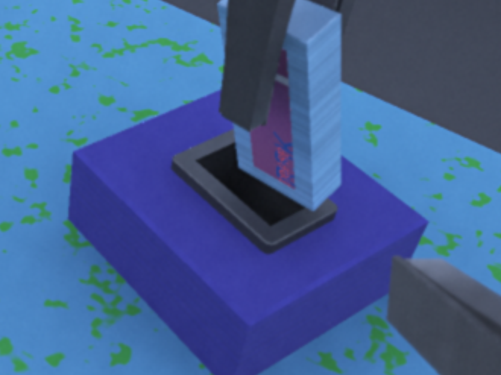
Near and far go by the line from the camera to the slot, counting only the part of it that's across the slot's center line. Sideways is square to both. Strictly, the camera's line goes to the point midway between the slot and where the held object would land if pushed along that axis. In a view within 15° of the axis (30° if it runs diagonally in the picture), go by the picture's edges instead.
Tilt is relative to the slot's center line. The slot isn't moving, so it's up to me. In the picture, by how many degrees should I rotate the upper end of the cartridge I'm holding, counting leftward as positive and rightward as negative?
-13°
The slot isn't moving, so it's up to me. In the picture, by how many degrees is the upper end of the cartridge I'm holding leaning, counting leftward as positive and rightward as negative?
13°
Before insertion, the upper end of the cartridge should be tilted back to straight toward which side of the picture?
Right
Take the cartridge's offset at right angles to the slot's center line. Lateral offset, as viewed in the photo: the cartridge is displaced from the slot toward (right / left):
Right
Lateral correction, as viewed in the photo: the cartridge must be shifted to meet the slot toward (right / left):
Left
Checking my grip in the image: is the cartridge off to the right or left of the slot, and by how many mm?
Right, 9 mm
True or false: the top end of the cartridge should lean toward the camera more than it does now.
False
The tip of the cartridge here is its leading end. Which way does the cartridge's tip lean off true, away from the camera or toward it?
Away
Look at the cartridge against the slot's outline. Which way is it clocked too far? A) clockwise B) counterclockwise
B
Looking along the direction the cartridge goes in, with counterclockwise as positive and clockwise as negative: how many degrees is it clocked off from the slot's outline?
7°
